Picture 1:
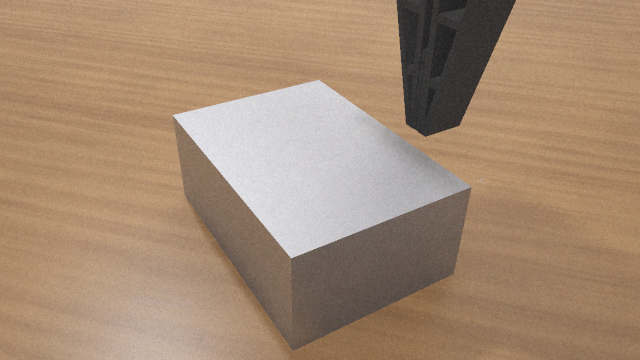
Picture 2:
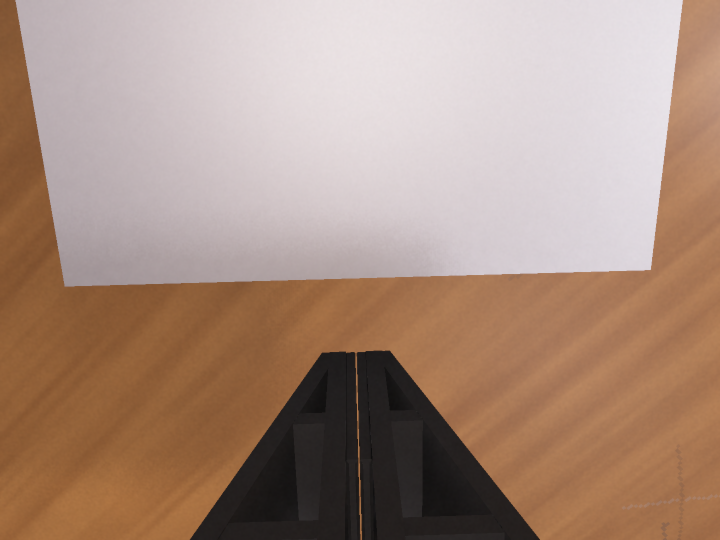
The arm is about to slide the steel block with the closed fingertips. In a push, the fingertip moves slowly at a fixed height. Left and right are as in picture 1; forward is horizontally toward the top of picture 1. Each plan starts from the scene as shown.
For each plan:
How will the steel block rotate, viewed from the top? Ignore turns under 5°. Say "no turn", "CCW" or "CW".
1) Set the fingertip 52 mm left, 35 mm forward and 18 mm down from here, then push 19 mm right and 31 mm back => CW
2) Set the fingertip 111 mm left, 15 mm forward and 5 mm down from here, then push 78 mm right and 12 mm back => CW
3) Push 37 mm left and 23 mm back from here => no turn
